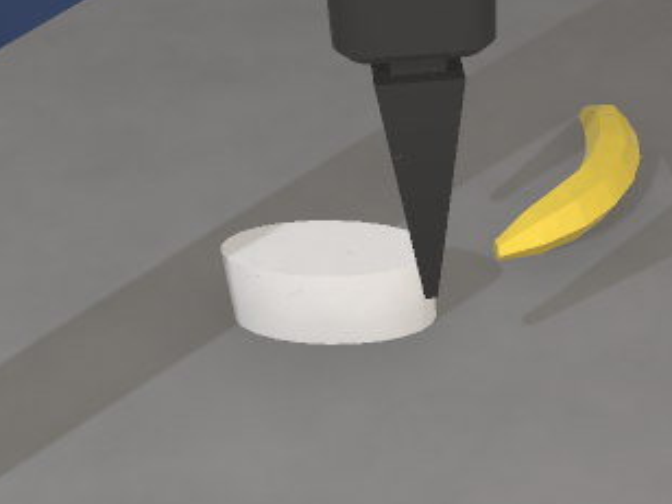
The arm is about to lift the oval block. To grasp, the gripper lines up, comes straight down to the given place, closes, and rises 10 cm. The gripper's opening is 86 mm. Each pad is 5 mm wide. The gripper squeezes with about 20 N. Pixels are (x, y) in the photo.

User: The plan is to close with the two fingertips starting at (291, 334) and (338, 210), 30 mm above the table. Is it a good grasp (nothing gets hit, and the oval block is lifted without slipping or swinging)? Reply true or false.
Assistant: true
